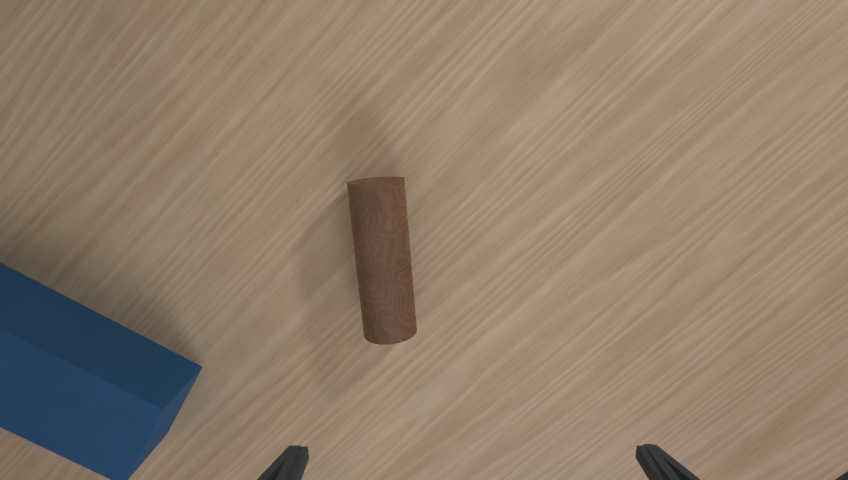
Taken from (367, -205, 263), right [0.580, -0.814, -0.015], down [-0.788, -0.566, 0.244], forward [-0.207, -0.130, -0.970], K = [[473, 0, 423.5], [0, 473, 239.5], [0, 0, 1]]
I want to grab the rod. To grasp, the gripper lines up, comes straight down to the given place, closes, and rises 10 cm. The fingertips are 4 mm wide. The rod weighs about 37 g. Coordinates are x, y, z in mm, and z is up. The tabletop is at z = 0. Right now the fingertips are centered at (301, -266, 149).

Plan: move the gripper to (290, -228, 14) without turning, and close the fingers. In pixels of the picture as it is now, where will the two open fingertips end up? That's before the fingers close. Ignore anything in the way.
(302, 264) and (466, 262)

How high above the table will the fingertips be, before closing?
14 mm

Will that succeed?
Yes
